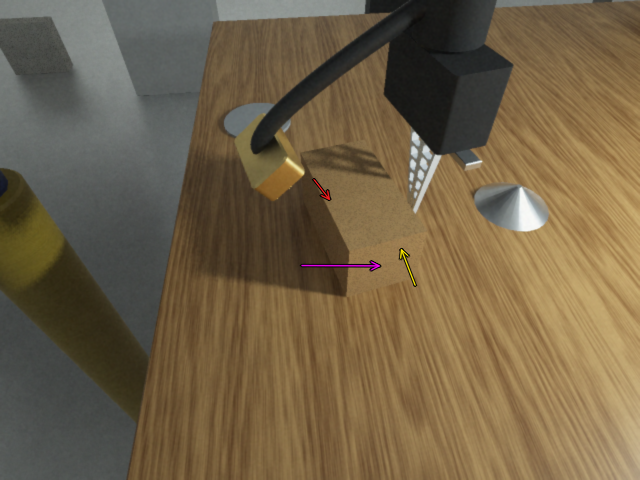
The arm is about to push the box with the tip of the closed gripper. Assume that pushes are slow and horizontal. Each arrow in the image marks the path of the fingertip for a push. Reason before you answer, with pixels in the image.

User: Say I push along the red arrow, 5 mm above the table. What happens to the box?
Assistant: Center of mass: [355, 213]
Path: [313, 179] to [329, 199]
The line of the push goes through the center of mass.
That leaves almost no lever to turn it.
Answer: It slides along with almost no turn.
